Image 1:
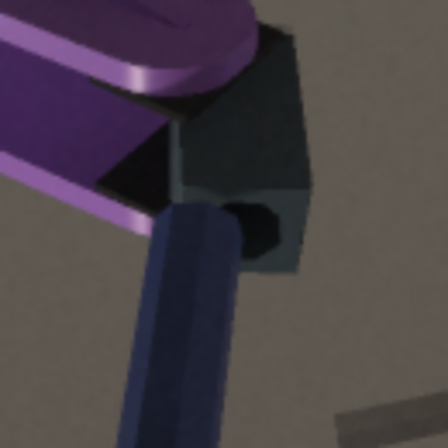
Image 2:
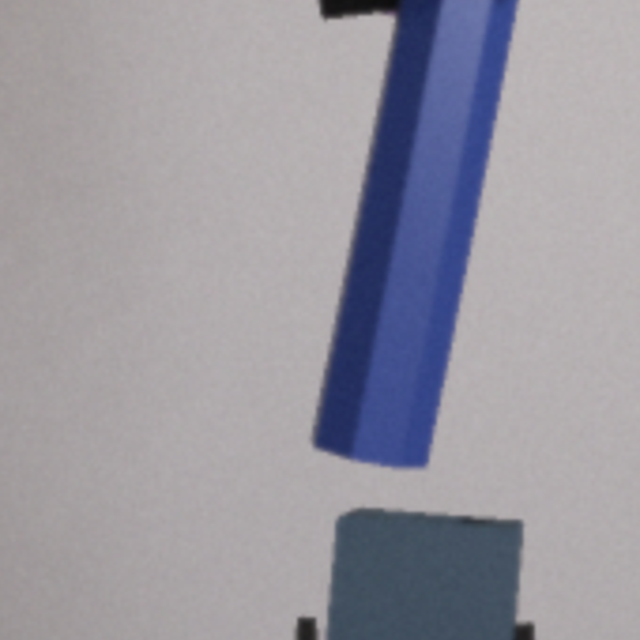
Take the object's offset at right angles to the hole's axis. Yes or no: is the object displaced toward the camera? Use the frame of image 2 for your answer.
Yes
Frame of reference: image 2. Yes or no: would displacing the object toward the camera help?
No
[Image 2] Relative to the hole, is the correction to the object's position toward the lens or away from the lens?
Away from the lens
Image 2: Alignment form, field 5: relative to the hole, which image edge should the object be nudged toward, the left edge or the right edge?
Right edge
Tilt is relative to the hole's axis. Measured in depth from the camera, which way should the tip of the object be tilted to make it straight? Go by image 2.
Toward the camera
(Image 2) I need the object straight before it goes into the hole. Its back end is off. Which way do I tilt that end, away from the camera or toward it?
Away from the camera.
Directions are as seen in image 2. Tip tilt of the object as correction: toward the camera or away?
As correction, the tip should be tilted 8° toward the camera.
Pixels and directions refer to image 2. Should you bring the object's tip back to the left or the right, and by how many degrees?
The right, 6°
